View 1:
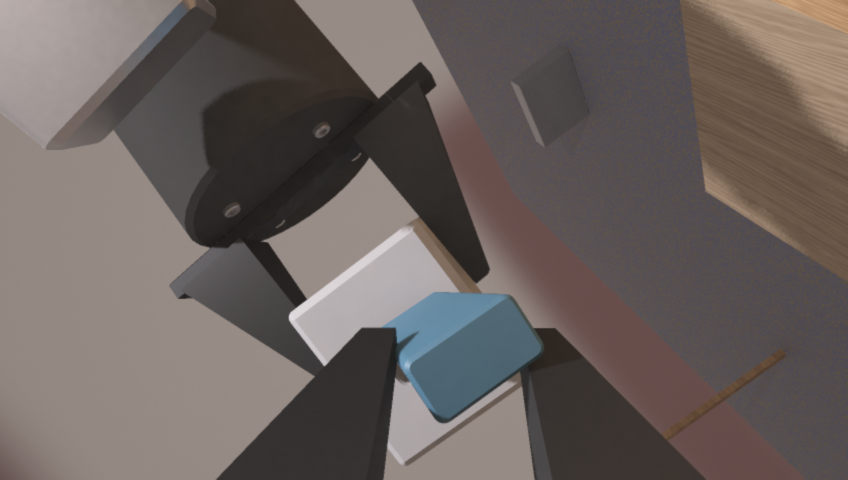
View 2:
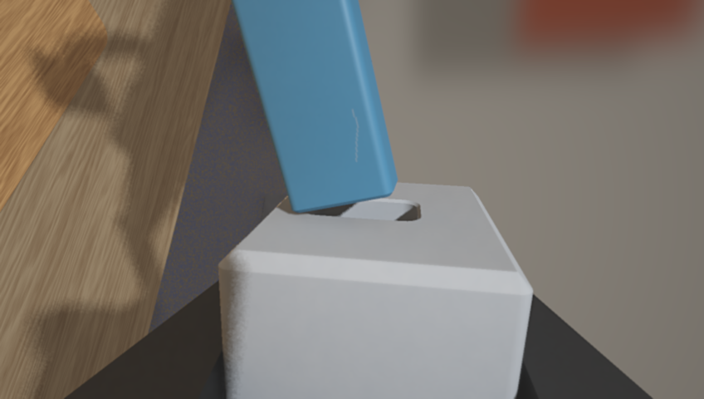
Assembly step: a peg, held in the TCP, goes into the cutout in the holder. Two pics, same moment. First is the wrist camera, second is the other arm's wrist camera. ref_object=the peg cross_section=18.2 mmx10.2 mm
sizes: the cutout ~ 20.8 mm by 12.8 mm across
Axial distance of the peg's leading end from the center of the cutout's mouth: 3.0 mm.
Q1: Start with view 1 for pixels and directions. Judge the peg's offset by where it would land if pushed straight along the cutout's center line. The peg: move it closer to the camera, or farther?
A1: Farther

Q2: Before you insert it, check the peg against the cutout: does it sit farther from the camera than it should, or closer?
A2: Closer
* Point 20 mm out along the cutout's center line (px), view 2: [366, 98]

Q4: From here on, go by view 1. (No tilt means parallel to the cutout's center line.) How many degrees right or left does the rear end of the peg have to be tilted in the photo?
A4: 9° left.

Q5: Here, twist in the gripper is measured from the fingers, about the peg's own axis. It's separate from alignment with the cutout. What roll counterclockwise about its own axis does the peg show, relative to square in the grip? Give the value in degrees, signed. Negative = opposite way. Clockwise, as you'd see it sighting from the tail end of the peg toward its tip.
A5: +33

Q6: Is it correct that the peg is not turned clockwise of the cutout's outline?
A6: No
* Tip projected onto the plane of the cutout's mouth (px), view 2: [346, 213]

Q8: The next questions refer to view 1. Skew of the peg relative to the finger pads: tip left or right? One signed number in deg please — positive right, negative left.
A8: -12
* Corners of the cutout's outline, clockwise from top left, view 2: [315, 194], [417, 201], [418, 221], [301, 213]
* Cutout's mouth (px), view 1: [423, 344]
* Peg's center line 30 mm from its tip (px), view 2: [301, 21]
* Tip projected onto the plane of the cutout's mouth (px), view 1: [419, 323]
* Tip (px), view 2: [346, 197]
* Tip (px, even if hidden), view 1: [418, 326]

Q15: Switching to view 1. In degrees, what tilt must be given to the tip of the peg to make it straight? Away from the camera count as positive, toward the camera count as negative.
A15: -13°

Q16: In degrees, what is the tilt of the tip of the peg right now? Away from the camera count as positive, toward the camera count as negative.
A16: +13°
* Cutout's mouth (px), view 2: [362, 206]
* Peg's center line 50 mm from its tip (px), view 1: [460, 349]

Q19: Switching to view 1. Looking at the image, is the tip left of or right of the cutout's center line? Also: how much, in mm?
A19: Left, 2.2 mm

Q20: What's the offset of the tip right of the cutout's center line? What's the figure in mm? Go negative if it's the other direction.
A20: -2.2
